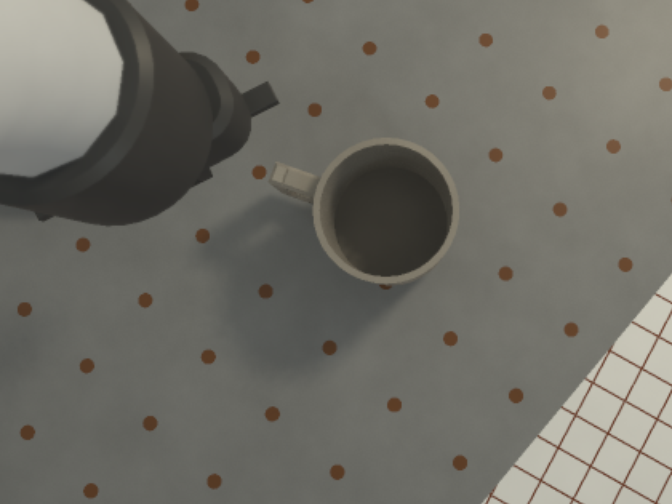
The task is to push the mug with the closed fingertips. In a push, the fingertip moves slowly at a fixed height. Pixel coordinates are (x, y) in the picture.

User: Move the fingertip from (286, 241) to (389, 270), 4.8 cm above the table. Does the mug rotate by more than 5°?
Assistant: Yes
